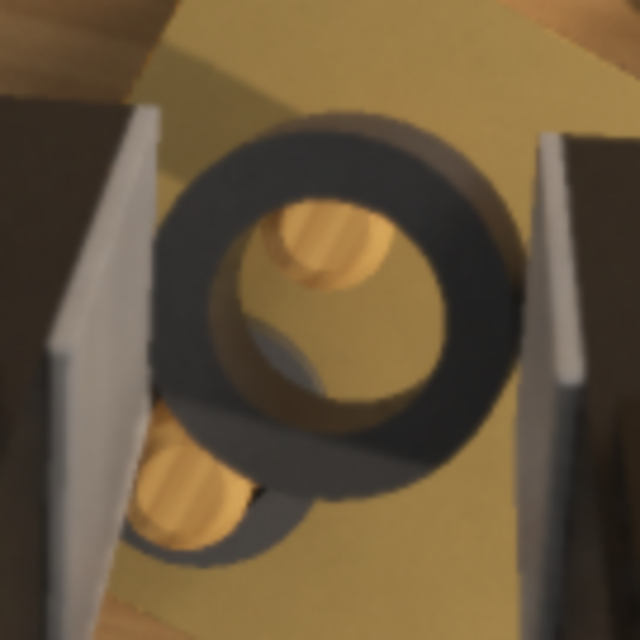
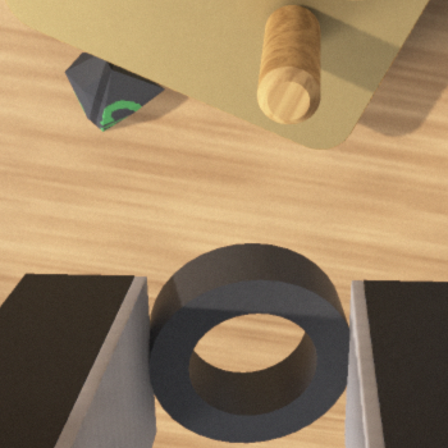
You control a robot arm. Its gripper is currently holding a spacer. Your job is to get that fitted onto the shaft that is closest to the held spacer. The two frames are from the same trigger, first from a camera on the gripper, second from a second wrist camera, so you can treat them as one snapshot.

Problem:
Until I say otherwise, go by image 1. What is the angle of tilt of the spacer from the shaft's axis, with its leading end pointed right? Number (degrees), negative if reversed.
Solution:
10
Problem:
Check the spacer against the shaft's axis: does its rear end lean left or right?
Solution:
left
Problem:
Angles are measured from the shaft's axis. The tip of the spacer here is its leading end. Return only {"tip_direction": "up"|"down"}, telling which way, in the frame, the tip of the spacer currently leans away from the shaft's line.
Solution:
{"tip_direction": "up"}
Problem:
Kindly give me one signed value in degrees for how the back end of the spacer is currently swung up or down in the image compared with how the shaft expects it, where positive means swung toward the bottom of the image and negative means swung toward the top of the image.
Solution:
+6°
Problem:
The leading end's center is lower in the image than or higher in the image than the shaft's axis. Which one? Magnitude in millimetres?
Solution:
1.0 mm higher
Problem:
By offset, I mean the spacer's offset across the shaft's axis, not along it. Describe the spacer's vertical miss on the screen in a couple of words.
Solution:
Too far up
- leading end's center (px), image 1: (351, 290)
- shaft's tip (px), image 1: (326, 227)
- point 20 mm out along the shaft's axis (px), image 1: (318, 248)
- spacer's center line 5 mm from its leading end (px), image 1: (337, 306)
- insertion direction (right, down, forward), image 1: [-0.09, -0.10, 0.99]
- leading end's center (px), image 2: (247, 325)
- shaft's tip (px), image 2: (288, 101)
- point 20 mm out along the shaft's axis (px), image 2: (285, 156)
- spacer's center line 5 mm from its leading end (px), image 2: (250, 347)
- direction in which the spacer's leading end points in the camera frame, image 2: [-0.16, -0.53, 0.83]
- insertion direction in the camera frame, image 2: [0.00, -0.62, 0.78]
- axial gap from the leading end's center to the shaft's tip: 60.9 mm
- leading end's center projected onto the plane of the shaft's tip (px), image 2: (268, 106)
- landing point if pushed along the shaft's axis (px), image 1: (367, 216)
